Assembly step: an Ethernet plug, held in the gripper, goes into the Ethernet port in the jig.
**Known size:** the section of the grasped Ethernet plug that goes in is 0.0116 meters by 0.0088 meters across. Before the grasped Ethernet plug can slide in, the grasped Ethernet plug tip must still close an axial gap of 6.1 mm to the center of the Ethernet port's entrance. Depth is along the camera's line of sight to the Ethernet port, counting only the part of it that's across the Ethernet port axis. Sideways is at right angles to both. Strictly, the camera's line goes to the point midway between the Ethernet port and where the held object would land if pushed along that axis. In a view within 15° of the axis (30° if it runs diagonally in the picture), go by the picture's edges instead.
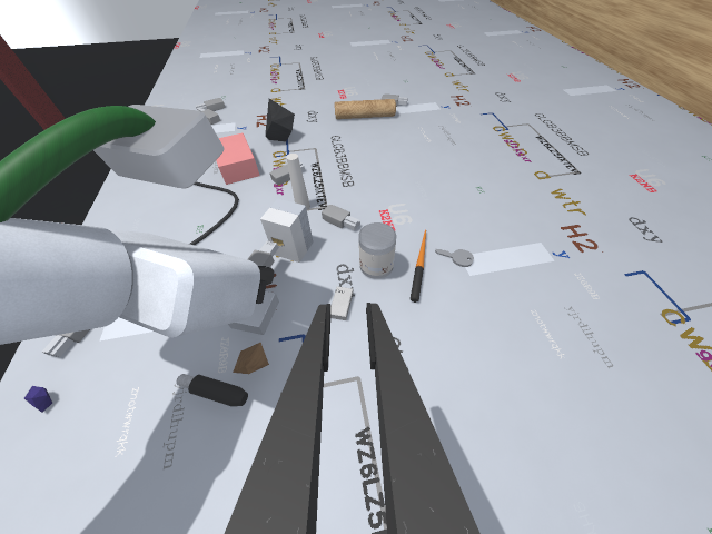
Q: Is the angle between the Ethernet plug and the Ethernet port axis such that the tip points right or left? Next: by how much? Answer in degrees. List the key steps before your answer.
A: Tip at (272, 244)
20 mm back along its center line: (261, 259)
If it were straight, that would be at (261, 259)
The difference has a component of 0.4 px right
At about 1.12 px/mm, that's 0.4 / 1.12 = 0.4 mm
Its back end leans asin(0.4 / 20) = 1° that way, so its tip points left
So: 1 degree left
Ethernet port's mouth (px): (277, 241)
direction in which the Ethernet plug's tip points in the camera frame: [0.33, -0.74, 0.58]
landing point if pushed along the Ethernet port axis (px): (276, 239)
